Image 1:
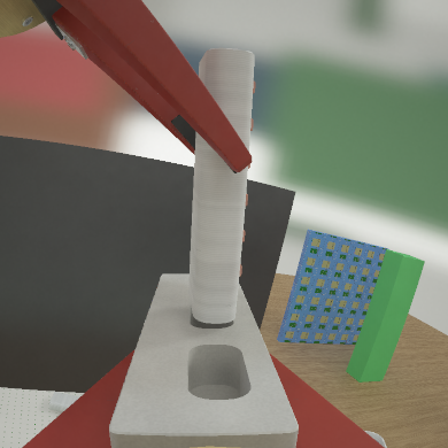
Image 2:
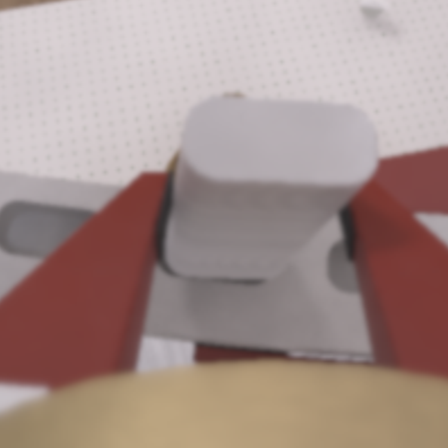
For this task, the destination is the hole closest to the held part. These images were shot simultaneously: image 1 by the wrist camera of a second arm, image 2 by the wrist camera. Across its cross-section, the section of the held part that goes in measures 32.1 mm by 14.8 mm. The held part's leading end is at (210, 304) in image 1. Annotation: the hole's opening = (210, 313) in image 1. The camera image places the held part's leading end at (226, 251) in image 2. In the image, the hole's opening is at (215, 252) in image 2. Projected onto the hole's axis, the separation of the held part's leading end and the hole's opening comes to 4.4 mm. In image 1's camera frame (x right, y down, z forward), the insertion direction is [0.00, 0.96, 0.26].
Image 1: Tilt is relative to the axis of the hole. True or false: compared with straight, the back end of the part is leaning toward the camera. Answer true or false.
true
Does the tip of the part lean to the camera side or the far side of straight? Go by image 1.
It leans to the far side, by 7°.
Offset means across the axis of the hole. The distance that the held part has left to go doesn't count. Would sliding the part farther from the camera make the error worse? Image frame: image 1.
No
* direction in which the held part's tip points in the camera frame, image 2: [-0.13, 0.42, 0.90]
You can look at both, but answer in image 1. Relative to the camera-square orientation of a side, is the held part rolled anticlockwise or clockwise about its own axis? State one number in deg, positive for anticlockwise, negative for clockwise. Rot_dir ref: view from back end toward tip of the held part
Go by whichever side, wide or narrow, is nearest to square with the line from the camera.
9
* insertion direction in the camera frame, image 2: [-0.01, 0.39, 0.92]
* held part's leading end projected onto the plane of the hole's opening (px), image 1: (210, 315)
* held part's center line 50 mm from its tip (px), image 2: (251, 202)
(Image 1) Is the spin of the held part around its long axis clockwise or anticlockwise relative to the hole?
anticlockwise
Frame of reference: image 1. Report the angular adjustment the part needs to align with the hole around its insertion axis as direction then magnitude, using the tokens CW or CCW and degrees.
CW 5
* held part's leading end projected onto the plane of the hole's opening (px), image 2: (226, 254)
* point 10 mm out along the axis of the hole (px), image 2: (214, 246)
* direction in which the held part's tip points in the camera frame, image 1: [-0.04, 0.93, 0.38]
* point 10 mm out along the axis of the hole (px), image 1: (210, 287)
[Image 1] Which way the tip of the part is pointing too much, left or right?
It points too much to the left.
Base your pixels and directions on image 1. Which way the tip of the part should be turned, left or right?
It should be turned to the right.
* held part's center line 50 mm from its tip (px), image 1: (219, 167)
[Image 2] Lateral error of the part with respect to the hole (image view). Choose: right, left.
Right
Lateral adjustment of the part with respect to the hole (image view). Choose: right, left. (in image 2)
Left
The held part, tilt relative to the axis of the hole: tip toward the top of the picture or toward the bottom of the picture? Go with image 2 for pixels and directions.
down
